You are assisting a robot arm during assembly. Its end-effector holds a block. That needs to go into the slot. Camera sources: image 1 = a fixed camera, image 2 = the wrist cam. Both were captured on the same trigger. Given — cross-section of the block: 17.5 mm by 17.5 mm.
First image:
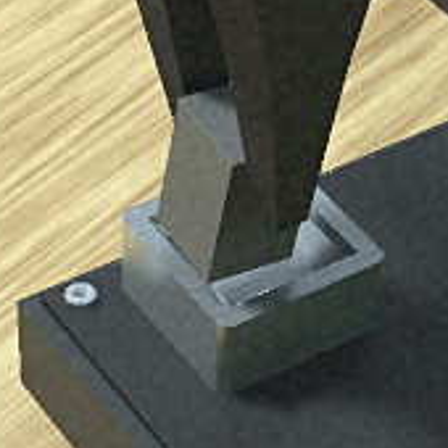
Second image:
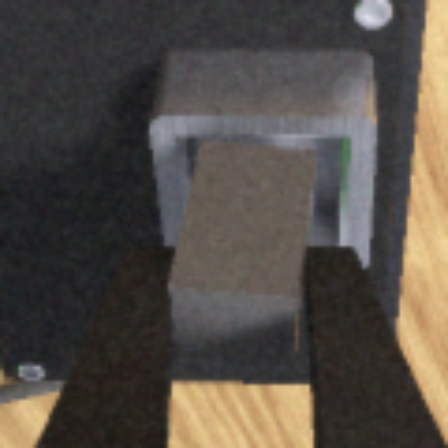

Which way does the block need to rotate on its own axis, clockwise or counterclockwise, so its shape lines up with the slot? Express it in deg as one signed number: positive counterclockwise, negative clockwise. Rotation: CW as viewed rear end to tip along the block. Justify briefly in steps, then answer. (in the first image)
Across its tip, its midline runs from (180, 251) to (265, 225)
Matched to the slot, that would run from (181, 252) to (264, 224)
So it's rolled about 2° clockwise
Answer: 2
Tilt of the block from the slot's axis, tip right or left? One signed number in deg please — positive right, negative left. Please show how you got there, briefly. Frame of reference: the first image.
Tip at (223, 238)
10 mm back along its center line: (232, 196)
If it were straight, that would be at (225, 195)
The difference has a component of 7.5 px right
At about 5.83 px/mm, that's 7.5 / 5.83 = 1.3 mm
Its rear end leans asin(1.3 / 10) = 7° that way, so its tip points left
Answer: -7
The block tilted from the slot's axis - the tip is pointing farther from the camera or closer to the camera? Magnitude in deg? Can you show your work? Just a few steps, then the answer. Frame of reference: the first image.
Tip at (223, 238)
10 mm back along its center line: (232, 196)
If it were straight, that would be at (225, 195)
The difference has a component of 0.8 px closer to the camera
At about 3.87 px/mm, that's 0.8 / 3.87 = 0.2 mm
Its rear end leans asin(0.2 / 10) = 1° that way, so its tip points farther from the camera
Answer: Farther, 1°
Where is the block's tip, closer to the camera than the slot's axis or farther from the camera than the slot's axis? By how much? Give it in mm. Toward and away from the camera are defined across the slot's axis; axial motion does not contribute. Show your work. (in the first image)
The first image: tip at (223, 238), slot at (251, 235)
The second image: tip at (258, 182), slot at (265, 199)
Let g be the gap along the axis, d the offset away from the first image's camera, and s the offset to the right in the first image
s ≈ -4.9 mm
In the first image it looks -0.8 mm out along the axis: 0.74 g + 0.67 d + 0.01 s = -0.8
In the second image it looks -1.2 mm across the axis (right is positive): 0.85 d - 0.53 s = -1.2
Solving: g = 3.0 mm, d = -4.5 mm
Answer: Closer, 4.5 mm
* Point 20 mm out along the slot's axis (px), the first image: (256, 148)
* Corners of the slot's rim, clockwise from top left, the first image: (156, 220), (270, 173), (347, 250), (232, 301)
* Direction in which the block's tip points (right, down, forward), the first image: [-0.13, 0.65, 0.75]
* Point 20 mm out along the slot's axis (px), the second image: (260, 292)
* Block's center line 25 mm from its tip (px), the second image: (235, 313)
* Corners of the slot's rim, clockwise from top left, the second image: (184, 142), (342, 143), (338, 252), (195, 250)
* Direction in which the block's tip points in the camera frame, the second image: [0.13, -0.77, 0.63]
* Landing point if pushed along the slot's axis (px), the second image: (259, 169)
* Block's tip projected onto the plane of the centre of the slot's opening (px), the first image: (222, 250)
